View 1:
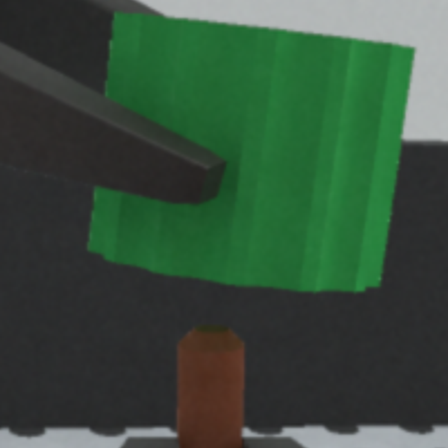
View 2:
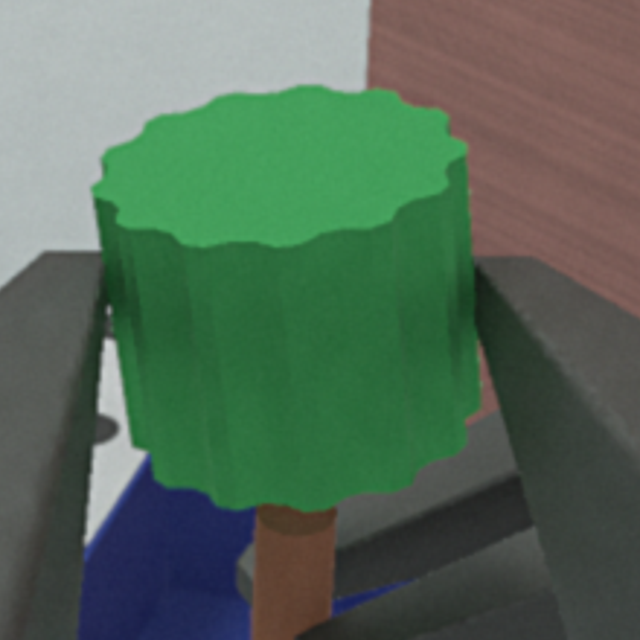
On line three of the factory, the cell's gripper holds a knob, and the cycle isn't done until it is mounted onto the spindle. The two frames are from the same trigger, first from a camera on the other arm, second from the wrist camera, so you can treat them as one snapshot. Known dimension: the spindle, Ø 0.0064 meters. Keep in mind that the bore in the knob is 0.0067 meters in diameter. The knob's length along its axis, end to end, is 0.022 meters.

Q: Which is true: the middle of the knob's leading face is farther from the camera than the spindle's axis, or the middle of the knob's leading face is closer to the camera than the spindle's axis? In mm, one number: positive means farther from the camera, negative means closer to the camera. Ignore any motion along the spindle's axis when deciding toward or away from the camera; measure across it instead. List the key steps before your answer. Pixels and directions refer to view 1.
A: View 1: leading end at (233, 265), spindle at (211, 328)
View 2: leading end at (304, 411), spindle at (297, 495)
Let g be the gap along the axis, d the offset away from view 1's camera, and s the offset to the right in view 1
s ≈ 1.9 mm
In view 1 it looks 6.0 mm out along the axis: 0.97 g + 0.25 d = 6.0
In view 2 it looks 0.2 mm across the axis (right is positive): -0.9 d - 0.44 s = 0.2
Solving: g = 6.5 mm, d = -1.2 mm
Answer: -1.2
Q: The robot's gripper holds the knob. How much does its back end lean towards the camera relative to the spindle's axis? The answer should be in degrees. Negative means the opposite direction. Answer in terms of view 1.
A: -5
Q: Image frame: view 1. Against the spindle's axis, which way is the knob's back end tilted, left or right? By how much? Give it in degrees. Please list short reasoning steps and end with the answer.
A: Leading end at (233, 265)
20 mm back along its center line: (262, 48)
If it were straight, that would be at (238, 47)
The difference has a component of 24.1 px right
At about 11.04 px/mm, that's 24.1 / 11.04 = 2.2 mm
Its back end leans asin(2.2 / 20) = 6° that way, so its leading end points left
Answer: Right, 6°
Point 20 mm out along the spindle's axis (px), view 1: (215, 118)
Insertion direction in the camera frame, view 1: [0.00, 0.95, 0.32]
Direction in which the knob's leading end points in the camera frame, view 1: [-0.11, 0.97, 0.23]
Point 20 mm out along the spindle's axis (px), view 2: (307, 279)
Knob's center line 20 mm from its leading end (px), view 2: (279, 180)
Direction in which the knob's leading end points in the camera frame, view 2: [0.11, 0.87, 0.48]
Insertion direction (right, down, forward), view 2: [-0.02, 0.84, 0.54]
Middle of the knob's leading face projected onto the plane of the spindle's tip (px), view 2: (300, 478)
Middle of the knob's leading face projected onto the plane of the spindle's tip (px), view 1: (232, 332)
